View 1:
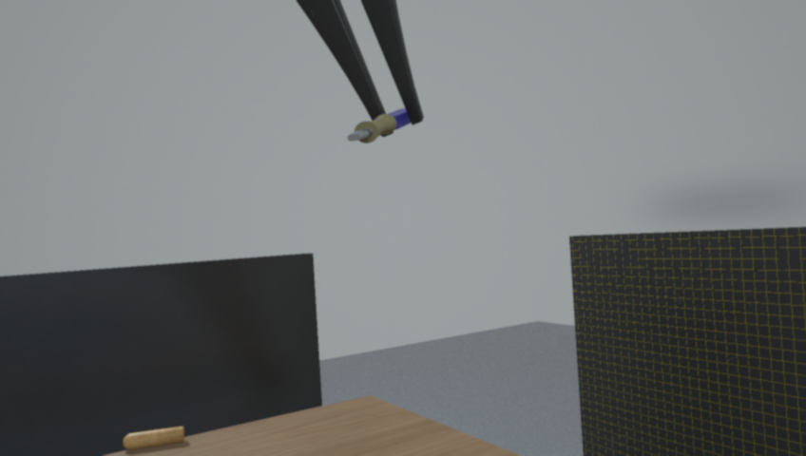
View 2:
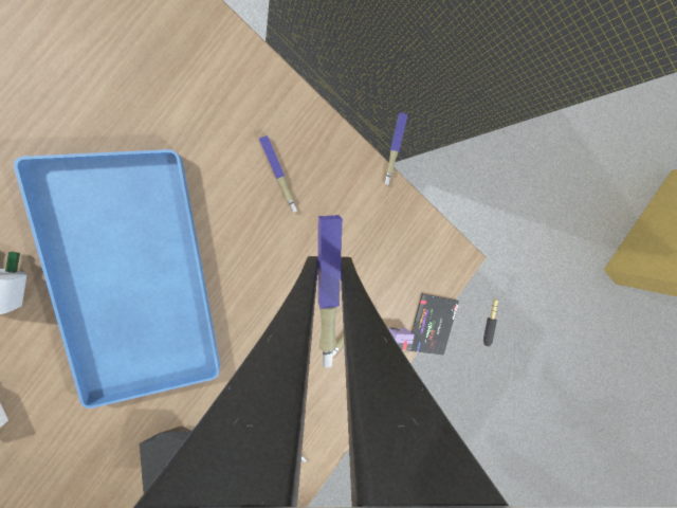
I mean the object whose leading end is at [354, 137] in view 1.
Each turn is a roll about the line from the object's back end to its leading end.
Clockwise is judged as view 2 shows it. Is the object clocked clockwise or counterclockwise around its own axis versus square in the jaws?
Counterclockwise

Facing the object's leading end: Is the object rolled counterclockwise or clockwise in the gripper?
Clockwise

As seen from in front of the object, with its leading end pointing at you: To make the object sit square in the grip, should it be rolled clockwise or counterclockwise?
Counterclockwise
